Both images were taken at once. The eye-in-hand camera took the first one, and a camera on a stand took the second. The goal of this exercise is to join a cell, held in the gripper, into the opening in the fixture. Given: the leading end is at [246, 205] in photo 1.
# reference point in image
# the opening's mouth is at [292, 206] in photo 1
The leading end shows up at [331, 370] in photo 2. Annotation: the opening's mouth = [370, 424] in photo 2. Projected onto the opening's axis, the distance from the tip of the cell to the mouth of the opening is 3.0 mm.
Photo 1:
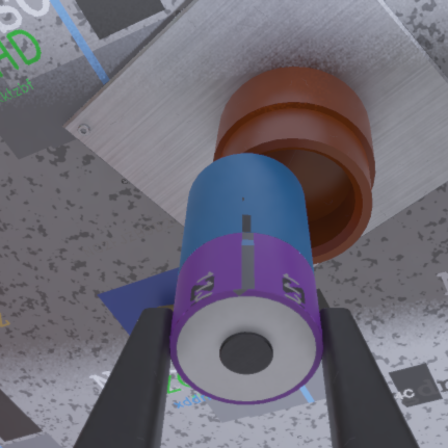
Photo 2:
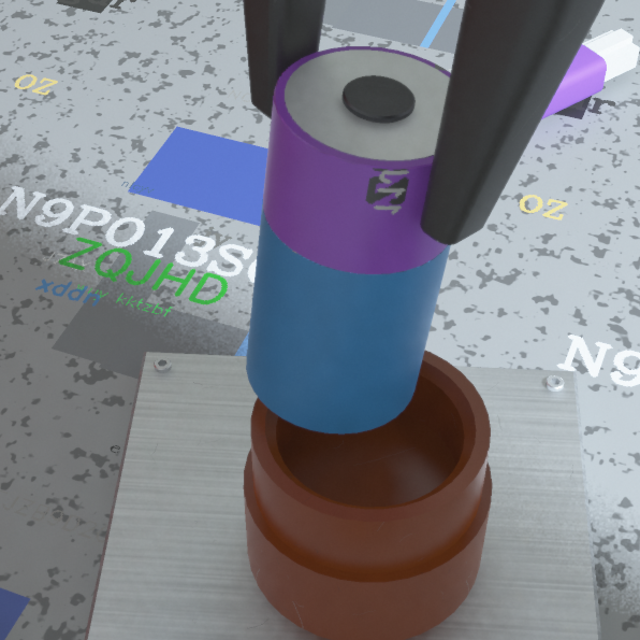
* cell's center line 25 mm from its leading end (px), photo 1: [246, 255]
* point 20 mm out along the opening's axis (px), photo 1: [291, 251]
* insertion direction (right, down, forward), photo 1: [0.06, -0.64, 0.77]
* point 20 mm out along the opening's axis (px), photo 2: [373, 351]
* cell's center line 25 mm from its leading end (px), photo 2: [348, 273]
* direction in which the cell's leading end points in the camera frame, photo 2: [-0.09, 0.67, 0.74]
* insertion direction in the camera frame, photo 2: [0.02, 0.65, 0.76]
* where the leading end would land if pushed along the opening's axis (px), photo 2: [330, 381]
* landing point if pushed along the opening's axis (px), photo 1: [246, 199]
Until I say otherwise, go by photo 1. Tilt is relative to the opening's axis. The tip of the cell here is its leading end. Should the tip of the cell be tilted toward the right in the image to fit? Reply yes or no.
yes
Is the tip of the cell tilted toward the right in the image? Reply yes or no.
no
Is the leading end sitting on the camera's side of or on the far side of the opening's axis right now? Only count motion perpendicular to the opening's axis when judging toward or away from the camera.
camera's side
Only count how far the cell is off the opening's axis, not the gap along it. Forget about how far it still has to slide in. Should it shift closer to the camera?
No
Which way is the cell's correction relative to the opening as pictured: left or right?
Right
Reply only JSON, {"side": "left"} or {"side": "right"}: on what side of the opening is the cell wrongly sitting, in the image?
{"side": "left"}
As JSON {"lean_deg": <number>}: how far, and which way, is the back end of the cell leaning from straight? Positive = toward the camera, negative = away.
{"lean_deg": 6}
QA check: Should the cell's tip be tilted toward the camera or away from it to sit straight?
The tip should be tilted 6° toward the camera.
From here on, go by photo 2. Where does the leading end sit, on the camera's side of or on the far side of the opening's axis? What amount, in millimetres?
10.7 mm to the far side
